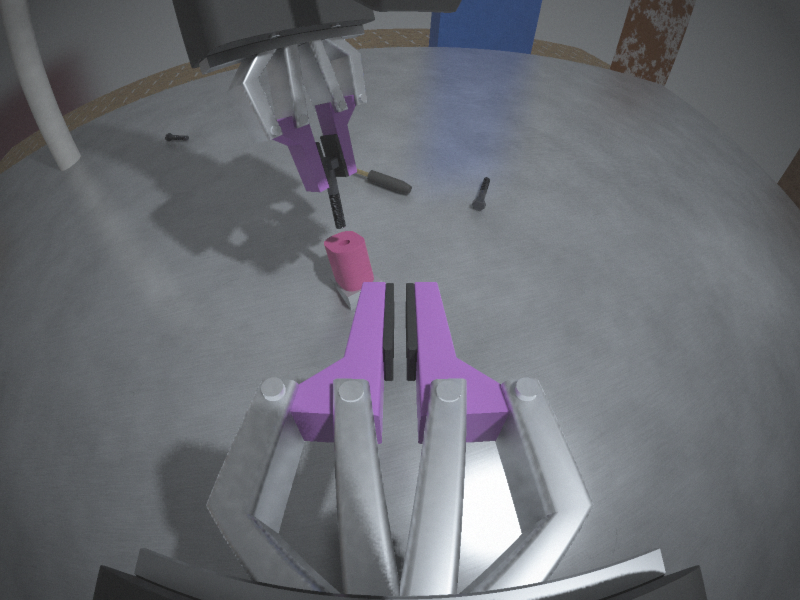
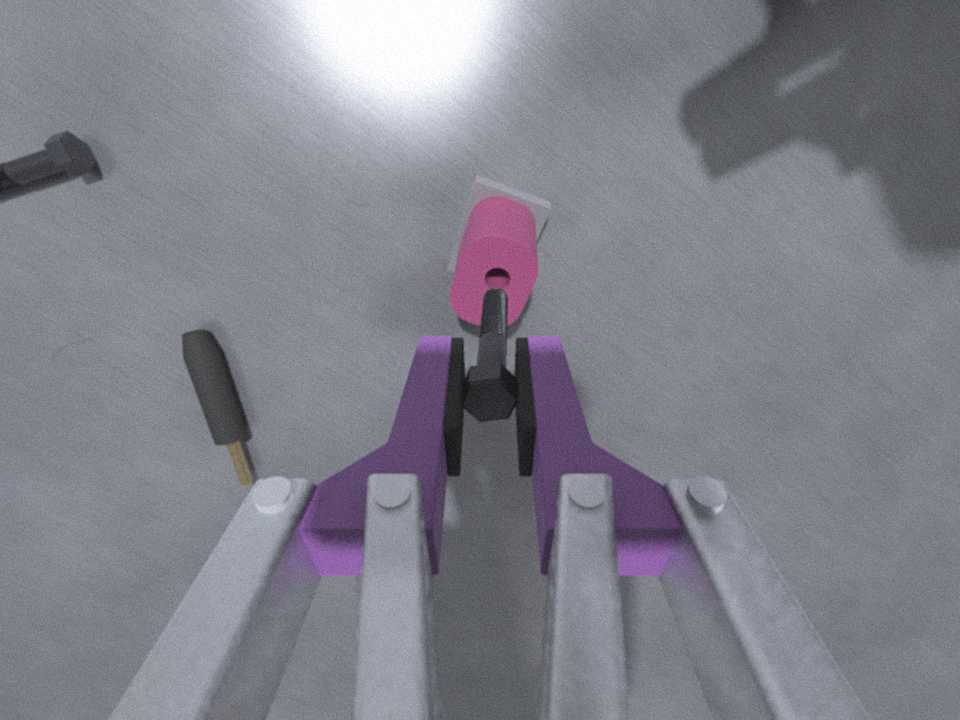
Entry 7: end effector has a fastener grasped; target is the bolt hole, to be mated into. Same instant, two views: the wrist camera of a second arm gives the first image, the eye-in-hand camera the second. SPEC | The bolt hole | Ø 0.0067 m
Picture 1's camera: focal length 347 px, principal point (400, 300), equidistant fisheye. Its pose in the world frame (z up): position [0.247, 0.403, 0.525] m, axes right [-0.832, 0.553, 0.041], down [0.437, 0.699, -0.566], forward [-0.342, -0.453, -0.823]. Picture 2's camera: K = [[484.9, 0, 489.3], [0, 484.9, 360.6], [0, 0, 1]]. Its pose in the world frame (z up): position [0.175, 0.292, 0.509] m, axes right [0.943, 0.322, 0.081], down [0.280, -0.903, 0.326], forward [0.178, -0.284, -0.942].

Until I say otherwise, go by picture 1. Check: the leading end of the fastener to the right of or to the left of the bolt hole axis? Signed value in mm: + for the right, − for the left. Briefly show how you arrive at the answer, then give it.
Tip at (340, 226), bolt hole at (344, 242)
Gap along the axis ≈ 10.3 mm
Pushed straight in, it lands at (345, 242)
Its miss has a component of 1.0 px to the right
Scale that way ≈ 1.78 px/mm
Offset = 1.0 / 1.78 = 0.6 mm
Final answer: 0.6
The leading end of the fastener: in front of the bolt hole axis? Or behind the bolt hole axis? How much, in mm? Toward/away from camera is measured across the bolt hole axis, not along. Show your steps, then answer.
Picture 1: tip at (340, 226), bolt hole at (344, 242)
Picture 2: tip at (495, 298), bolt hole at (497, 279)
Let g be the gap along the axis, d the offset away from picture 1's camera, and s the offset to the right in picture 1
s ≈ 0.5 mm
In picture 1 it looks 9.1 mm out along the axis: 0.91 g + 0.42 d = 9.1
In picture 2 it looks -0.2 mm across the axis (right is positive): -0.56 d - 0.83 s = -0.2
Solving: g = 10.2 mm, d = -0.4 mm
Final answer: in front, 0.4 mm
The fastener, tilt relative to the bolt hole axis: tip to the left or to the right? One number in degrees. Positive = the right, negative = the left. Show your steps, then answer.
Tip at (340, 226)
30 mm back along its center line: (330, 175)
If it were straight, that would be at (326, 175)
The difference has a component of 3.0 px to the right
At about 1.96 px/mm, that's 3.0 / 1.96 = 1.5 mm
Its tail end leans asin(1.5 / 30) = 3° that way, so its tip points to the left
Final answer: -3
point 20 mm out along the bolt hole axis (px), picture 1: (335, 210)
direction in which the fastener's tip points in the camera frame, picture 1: [0.10, 0.75, 0.65]
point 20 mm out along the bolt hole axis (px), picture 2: (494, 324)
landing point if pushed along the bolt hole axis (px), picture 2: (497, 276)
